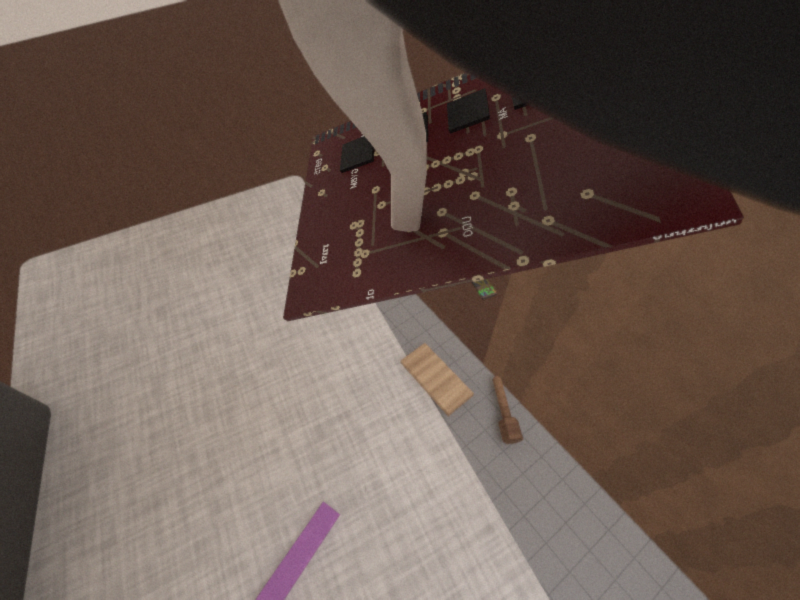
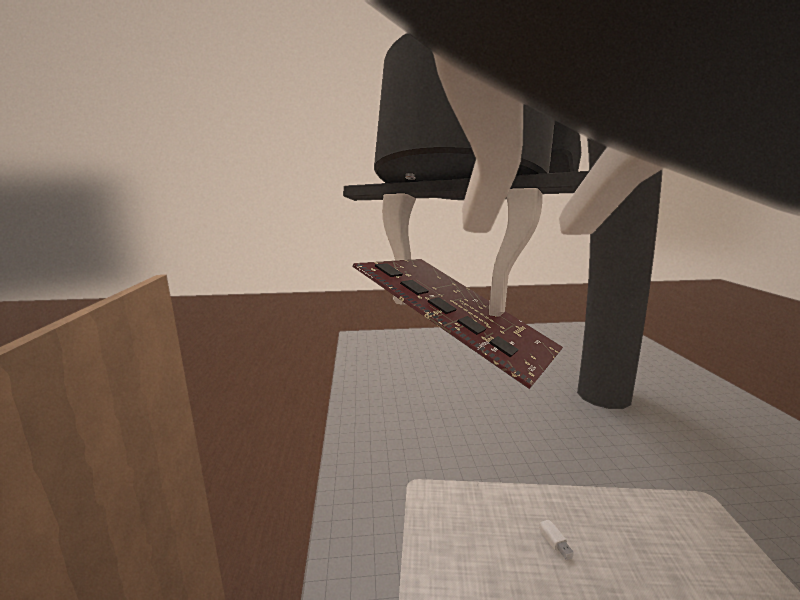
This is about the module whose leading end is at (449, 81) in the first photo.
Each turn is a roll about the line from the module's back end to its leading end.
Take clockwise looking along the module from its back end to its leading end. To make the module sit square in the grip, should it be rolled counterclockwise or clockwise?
Clockwise
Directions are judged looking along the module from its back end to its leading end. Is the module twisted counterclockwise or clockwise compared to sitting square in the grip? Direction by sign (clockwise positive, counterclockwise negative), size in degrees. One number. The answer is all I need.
-26.0
